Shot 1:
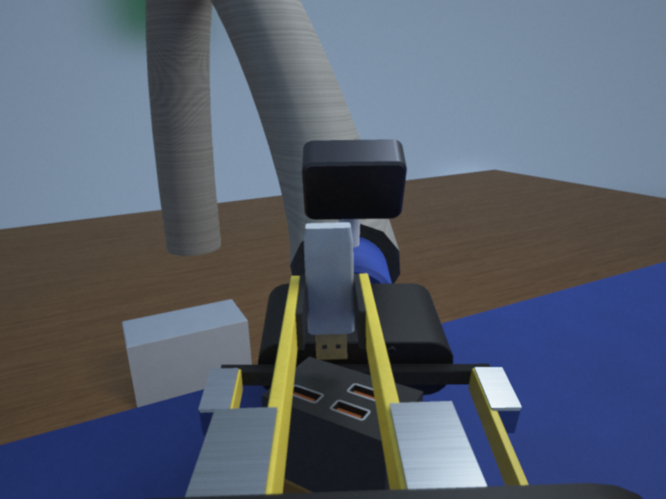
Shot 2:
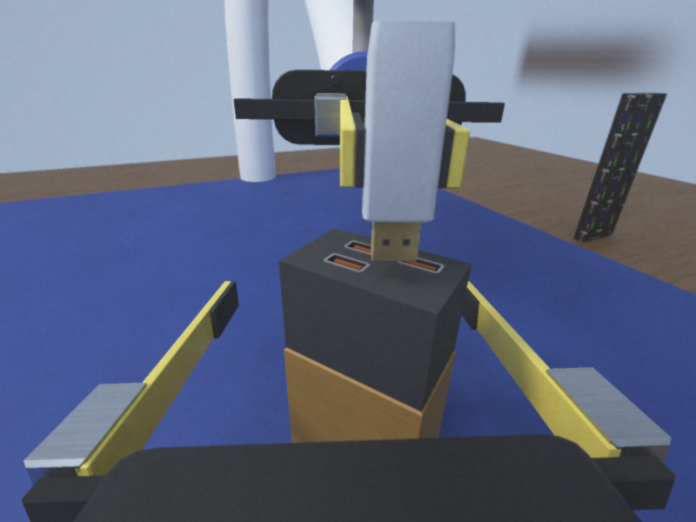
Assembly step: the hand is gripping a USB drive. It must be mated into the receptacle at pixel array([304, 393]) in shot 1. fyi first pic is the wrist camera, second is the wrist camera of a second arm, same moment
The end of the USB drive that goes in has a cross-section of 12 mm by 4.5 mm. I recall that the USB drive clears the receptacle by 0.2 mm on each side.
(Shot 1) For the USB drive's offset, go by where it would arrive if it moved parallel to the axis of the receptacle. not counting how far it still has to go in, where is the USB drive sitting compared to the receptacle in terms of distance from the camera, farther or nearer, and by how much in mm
farther, 12.0 mm
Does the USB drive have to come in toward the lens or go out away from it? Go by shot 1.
in
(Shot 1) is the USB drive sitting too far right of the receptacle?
yes
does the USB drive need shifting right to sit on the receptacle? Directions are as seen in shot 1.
no
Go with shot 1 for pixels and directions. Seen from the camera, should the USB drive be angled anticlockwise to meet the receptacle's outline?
No
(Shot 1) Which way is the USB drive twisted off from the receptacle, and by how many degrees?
Counterclockwise, 32.8°
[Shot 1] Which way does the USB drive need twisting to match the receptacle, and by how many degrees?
Clockwise, 32.8°
